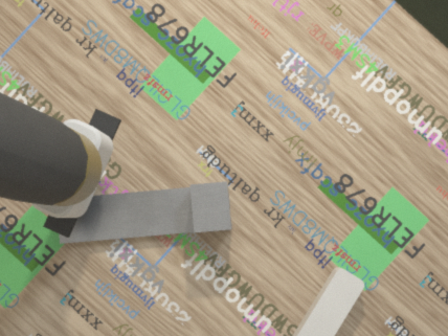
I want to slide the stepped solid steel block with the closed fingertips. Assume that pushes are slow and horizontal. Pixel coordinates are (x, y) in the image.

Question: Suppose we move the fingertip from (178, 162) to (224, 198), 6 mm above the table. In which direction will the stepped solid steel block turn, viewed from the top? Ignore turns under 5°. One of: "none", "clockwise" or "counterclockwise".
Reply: clockwise
